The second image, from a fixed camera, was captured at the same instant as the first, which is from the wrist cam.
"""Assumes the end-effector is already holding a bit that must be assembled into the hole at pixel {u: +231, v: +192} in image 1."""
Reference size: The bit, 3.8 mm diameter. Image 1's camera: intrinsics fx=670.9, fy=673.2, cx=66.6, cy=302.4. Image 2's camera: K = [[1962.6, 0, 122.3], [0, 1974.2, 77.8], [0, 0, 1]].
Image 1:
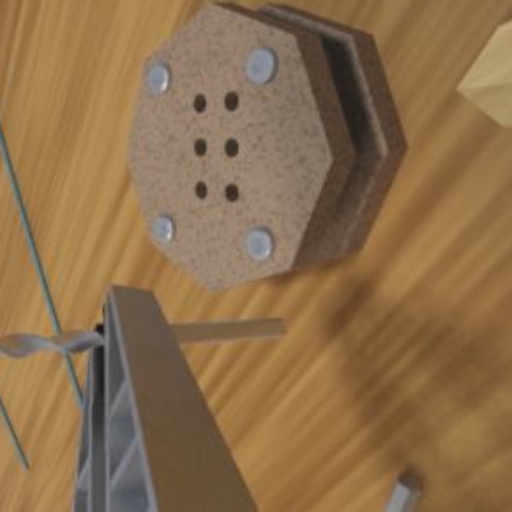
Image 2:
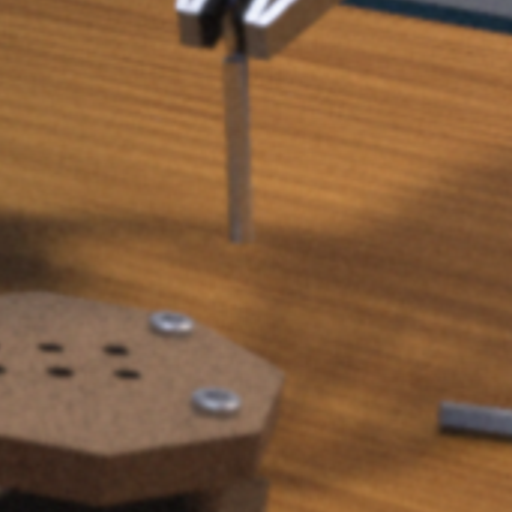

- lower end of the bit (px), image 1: [279, 327]
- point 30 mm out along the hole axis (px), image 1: [115, 212]
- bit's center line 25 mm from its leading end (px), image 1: [172, 335]
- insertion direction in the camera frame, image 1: [0.84, -0.20, 0.50]
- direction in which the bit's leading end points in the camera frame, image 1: [0.87, -0.03, 0.50]
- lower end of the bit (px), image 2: [241, 242]
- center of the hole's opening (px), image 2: [115, 350]
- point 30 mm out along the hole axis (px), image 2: [139, 140]
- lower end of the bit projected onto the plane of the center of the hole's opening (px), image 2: [233, 305]
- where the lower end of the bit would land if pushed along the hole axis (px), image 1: [315, 316]
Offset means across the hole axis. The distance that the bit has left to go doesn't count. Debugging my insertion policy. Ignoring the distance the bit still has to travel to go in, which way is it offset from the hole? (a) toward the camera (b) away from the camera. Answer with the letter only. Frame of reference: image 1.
a
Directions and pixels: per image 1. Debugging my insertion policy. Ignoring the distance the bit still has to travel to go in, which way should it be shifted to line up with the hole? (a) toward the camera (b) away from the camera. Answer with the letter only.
b
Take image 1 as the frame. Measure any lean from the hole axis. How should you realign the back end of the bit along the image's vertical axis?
Tilt it down
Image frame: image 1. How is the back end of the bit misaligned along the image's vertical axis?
Tilted up
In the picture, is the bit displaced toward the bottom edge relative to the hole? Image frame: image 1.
Yes
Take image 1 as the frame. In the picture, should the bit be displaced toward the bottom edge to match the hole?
No
